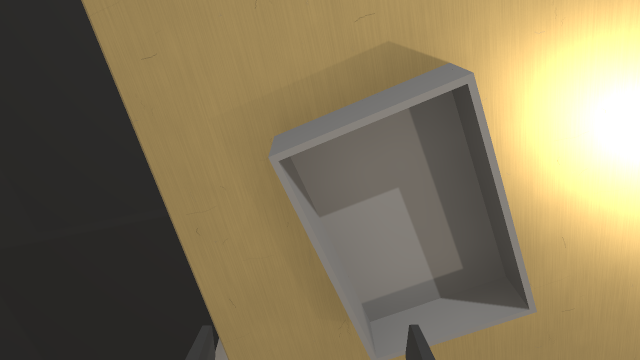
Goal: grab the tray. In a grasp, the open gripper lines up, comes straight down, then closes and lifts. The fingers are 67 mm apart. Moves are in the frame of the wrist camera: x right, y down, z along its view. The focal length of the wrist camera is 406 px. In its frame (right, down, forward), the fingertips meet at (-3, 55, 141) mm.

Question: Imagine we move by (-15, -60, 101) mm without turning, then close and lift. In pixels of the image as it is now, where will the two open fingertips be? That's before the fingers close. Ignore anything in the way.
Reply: (233, 172) and (346, 172)

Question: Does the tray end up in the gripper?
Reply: Yes
